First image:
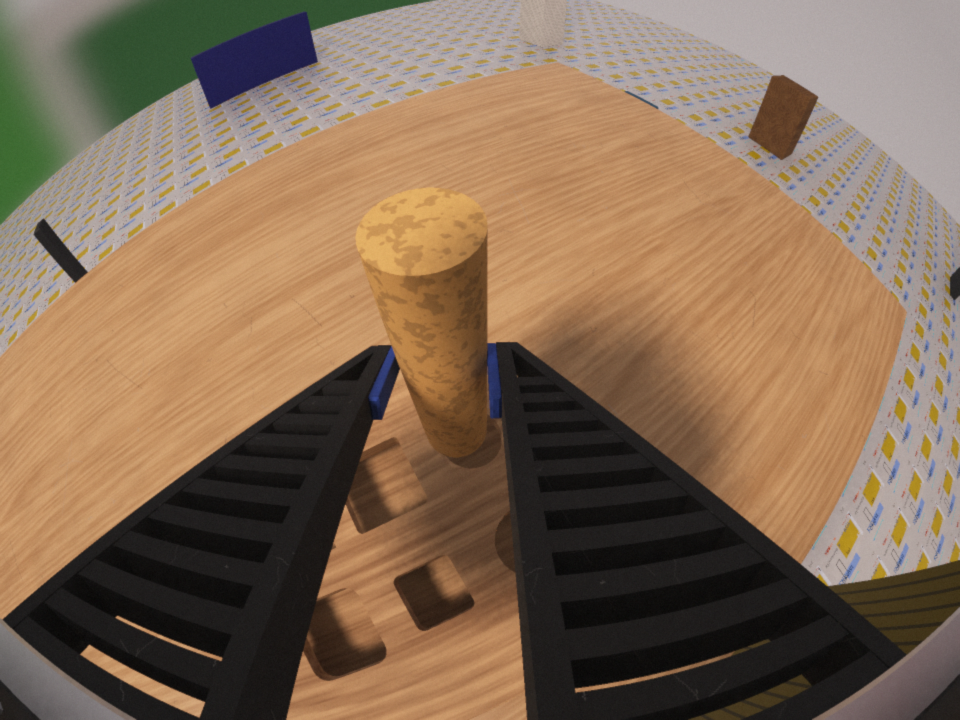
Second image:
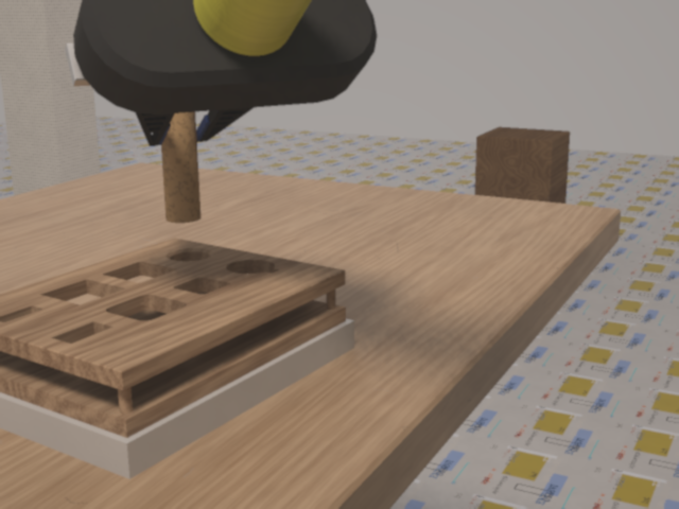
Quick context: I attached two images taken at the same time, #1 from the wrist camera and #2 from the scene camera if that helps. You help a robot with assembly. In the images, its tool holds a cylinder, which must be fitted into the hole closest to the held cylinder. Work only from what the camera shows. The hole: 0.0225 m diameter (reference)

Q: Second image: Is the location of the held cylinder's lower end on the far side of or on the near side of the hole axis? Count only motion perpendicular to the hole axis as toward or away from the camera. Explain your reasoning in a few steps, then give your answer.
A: The second image: tip at [183, 218], hole at [190, 254]
The first image: tip at [456, 428], hole at [471, 437]
Let g be the gap along the axis, d the offset away from the second image's camera, and s the offset to the right in the second image
s ≈ -2.4 mm
In the second image it looks 19.3 mm out along the axis: 0.96 g + 0.28 d = 19.3
In the first image it looks 3.1 mm out along the axis: 0.33 g + 0.87 d - 0.37 s = 3.1
Solving: g = 21.8 mm, d = -5.7 mm
Final answer: near side
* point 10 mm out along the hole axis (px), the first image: [470, 427]
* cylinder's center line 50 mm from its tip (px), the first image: [439, 340]
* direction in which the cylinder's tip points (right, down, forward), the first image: [0.02, 0.51, 0.86]
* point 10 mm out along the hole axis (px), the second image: [189, 236]
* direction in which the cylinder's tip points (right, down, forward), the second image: [0.01, 0.96, 0.28]
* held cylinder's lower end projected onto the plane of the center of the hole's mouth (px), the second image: [185, 257]
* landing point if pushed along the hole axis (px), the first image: [460, 449]
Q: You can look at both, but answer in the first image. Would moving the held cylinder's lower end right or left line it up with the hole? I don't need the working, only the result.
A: right
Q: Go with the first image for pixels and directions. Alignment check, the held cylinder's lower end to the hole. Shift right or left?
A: right
